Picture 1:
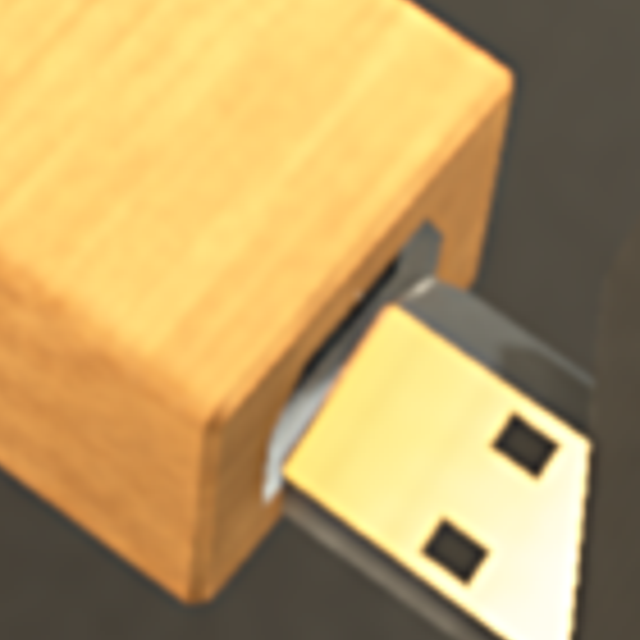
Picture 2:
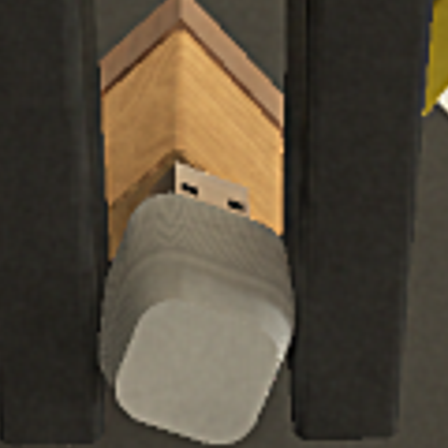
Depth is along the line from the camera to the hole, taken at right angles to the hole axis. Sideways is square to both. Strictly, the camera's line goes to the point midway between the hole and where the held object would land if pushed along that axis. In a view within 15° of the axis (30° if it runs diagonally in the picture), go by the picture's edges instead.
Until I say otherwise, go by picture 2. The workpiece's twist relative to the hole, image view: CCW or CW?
CCW

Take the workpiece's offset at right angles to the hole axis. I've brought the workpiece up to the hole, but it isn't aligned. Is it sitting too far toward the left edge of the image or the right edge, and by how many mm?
The right edge, 1.3 mm

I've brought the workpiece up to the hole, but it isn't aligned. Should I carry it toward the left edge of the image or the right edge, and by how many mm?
The left edge, 1.3 mm

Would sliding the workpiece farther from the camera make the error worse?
No
